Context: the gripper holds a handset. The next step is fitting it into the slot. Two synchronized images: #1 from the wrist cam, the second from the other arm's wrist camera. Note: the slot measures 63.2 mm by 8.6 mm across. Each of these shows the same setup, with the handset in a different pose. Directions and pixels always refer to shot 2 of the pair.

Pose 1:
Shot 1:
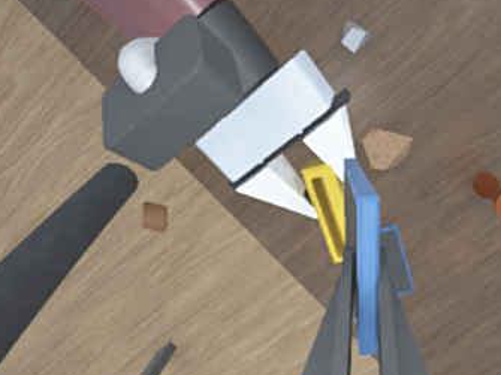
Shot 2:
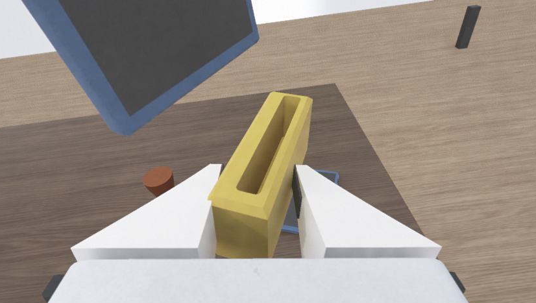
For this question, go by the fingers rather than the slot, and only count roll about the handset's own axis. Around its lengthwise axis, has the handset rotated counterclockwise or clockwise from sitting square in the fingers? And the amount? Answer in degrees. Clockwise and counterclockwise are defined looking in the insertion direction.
0 deg
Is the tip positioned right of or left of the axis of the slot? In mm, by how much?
25.0 mm left
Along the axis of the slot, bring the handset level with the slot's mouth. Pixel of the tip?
(211, 145)
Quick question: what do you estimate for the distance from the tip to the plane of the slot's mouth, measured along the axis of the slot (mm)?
27.4

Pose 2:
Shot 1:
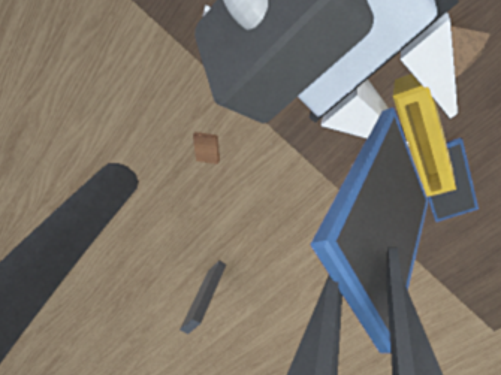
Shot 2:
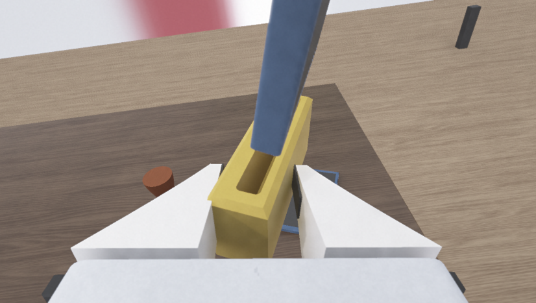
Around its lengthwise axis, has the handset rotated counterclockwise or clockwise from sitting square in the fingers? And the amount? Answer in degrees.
24 deg counterclockwise
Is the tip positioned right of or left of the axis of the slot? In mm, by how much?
5.1 mm right
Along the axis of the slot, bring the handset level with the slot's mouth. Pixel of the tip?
(286, 157)
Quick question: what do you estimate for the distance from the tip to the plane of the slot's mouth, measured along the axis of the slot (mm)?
27.8

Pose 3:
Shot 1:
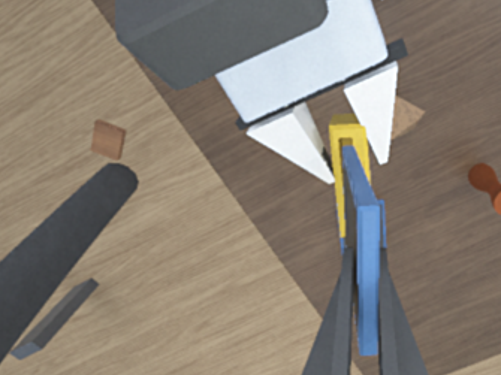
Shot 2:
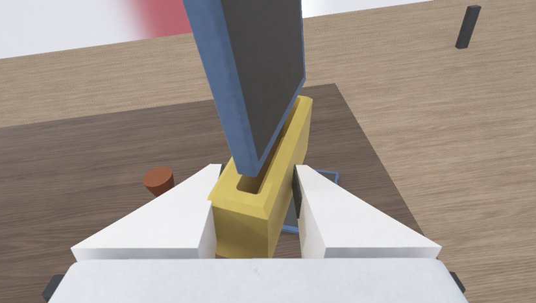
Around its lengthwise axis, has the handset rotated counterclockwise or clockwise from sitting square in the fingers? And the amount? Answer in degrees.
0 deg
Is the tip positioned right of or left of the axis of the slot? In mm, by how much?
1.2 mm right
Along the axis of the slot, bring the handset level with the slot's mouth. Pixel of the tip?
(277, 130)
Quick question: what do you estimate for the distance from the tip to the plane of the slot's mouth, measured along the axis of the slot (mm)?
4.3

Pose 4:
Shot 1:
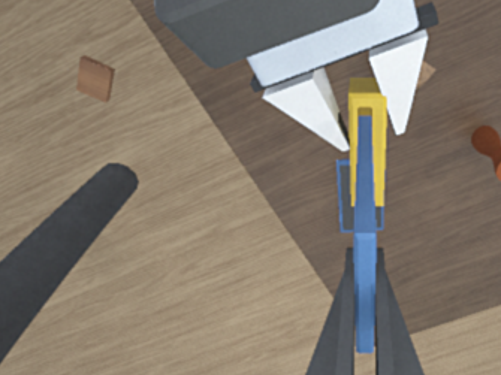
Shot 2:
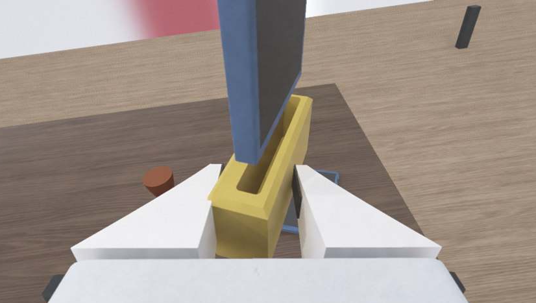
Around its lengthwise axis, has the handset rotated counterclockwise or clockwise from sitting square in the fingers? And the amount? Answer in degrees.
0 deg
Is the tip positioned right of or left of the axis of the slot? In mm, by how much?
0.0 mm
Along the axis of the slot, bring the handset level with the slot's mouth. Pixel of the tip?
(274, 135)
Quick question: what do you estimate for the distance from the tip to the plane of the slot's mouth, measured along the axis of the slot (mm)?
11.2

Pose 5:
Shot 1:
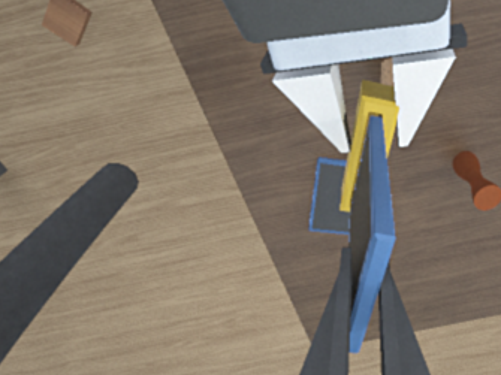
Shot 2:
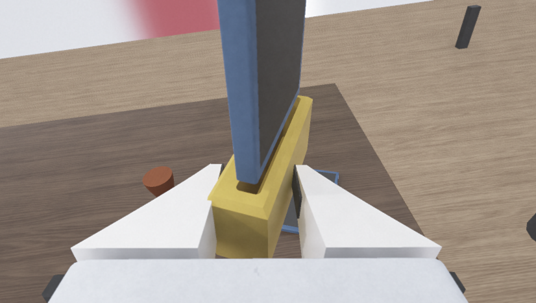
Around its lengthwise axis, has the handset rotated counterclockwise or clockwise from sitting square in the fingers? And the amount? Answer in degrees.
12 deg clockwise
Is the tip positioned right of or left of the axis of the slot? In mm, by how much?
0.3 mm left
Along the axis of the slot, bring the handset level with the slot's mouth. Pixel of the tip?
(273, 134)
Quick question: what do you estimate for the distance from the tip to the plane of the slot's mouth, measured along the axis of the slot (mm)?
2.4

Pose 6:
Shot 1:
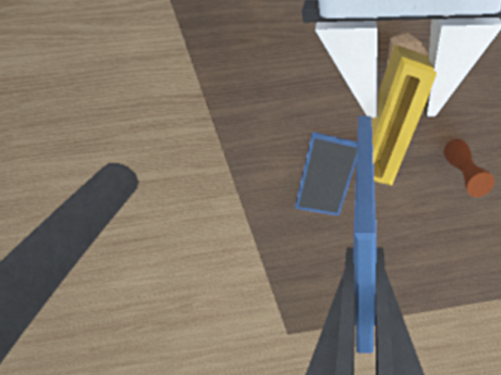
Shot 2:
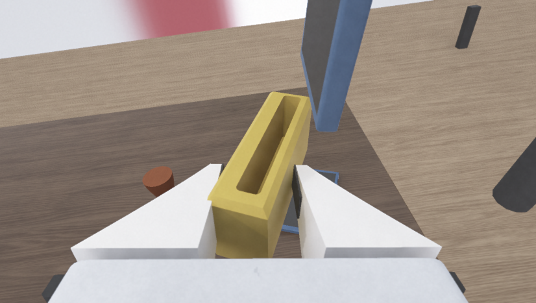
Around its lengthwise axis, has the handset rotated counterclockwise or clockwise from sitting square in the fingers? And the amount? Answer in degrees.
0 deg
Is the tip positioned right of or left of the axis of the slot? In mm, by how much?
15.3 mm right
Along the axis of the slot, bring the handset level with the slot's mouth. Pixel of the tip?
(312, 111)
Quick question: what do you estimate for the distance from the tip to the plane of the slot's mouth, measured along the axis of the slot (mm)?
11.5
